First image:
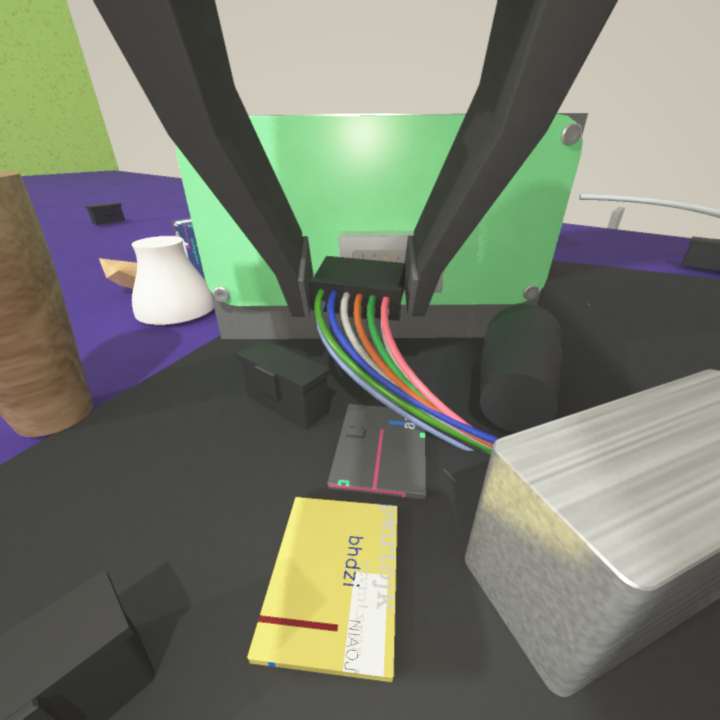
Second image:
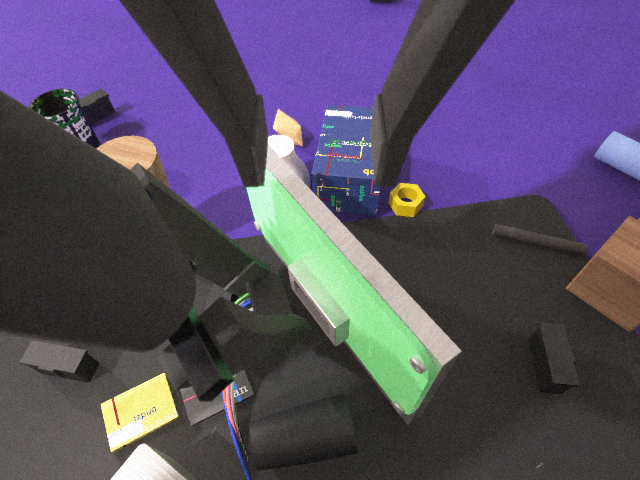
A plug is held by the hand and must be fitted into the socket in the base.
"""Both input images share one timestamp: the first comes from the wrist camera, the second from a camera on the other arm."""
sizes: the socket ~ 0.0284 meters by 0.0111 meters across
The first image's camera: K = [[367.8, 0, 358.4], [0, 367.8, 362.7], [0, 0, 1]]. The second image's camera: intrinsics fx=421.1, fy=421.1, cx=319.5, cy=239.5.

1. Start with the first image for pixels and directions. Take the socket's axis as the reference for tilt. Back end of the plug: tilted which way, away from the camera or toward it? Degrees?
Away from the camera, 12°

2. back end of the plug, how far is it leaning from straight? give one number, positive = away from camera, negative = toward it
+12°

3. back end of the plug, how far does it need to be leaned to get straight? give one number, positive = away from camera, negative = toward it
-12°

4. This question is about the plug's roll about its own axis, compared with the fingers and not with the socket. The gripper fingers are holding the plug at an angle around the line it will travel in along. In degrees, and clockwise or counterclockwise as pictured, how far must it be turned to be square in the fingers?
2 degrees, clockwise

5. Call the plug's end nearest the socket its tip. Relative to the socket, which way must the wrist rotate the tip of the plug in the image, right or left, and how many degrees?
Left, 16 degrees

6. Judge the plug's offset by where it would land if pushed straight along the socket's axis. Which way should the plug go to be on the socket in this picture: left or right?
right
